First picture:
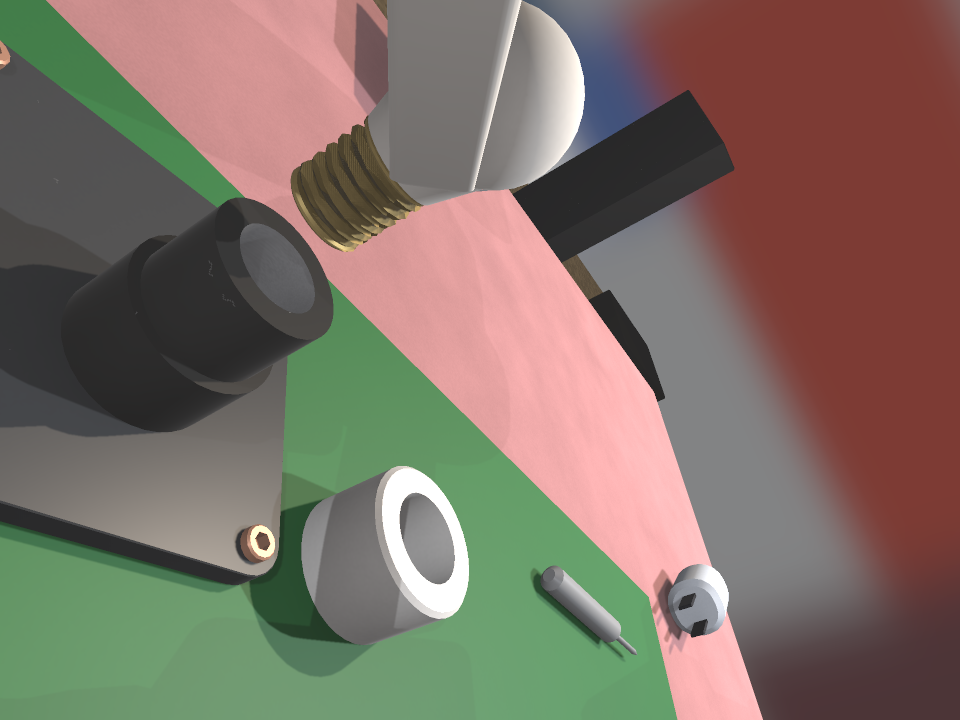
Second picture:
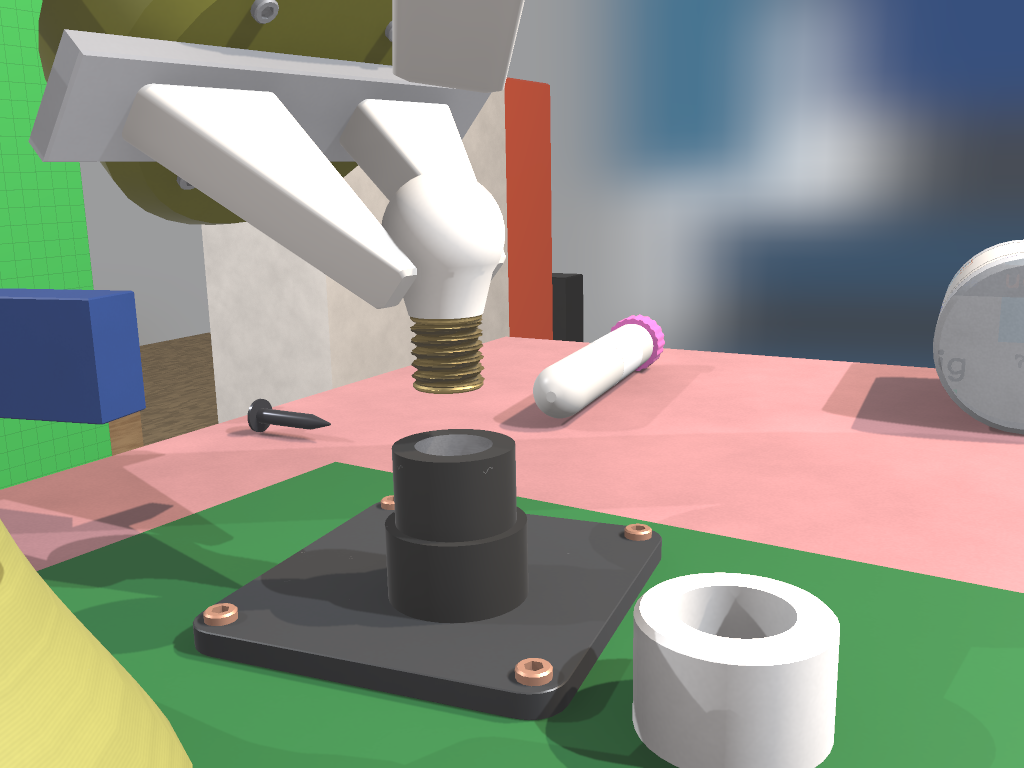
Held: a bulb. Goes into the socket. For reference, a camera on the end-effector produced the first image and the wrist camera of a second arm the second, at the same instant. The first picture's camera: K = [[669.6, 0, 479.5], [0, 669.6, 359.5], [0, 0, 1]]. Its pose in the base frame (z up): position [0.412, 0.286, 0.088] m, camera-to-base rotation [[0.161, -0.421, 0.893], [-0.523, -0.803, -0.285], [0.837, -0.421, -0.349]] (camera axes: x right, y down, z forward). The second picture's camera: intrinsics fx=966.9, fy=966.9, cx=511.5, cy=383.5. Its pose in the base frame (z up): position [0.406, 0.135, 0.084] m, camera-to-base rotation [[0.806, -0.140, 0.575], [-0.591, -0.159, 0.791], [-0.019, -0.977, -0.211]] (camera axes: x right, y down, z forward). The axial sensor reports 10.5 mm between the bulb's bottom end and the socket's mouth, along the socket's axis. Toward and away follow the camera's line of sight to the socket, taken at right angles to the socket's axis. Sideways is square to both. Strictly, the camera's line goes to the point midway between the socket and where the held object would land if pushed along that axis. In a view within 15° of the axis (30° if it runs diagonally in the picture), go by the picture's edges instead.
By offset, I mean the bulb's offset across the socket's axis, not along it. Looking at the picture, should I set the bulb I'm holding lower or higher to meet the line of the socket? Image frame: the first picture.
lower
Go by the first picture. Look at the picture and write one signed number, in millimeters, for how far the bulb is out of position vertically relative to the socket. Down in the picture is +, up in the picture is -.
-3.4 mm
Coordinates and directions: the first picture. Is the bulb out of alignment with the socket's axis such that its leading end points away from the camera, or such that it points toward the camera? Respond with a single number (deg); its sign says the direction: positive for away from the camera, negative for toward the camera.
0
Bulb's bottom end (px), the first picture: (323, 210)
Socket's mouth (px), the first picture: (279, 268)
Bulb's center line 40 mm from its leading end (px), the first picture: (572, 46)
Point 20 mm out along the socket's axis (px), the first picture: (386, 199)
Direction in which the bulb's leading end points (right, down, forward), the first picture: [-0.84, 0.42, 0.35]
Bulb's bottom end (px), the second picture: (448, 386)
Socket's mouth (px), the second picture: (453, 444)
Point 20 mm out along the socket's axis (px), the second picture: (450, 340)
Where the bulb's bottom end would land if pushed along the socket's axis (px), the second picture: (450, 439)
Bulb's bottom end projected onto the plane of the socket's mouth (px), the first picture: (269, 246)
